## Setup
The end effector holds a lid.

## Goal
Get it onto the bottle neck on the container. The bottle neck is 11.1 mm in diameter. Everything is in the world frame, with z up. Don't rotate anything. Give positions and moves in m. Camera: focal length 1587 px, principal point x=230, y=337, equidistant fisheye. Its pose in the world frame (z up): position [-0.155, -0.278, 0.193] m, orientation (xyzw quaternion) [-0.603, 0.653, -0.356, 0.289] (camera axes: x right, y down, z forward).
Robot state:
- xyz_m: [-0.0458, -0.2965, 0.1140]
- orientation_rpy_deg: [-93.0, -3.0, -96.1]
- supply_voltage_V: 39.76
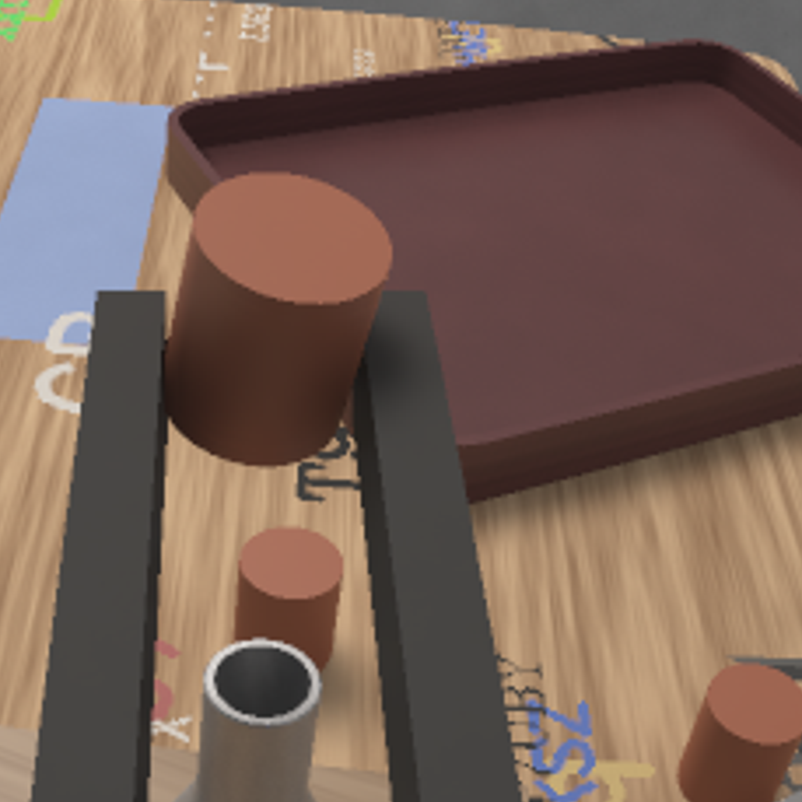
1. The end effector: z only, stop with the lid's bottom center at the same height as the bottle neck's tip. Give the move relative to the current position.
[0.0000, 0.0000, -0.0287]
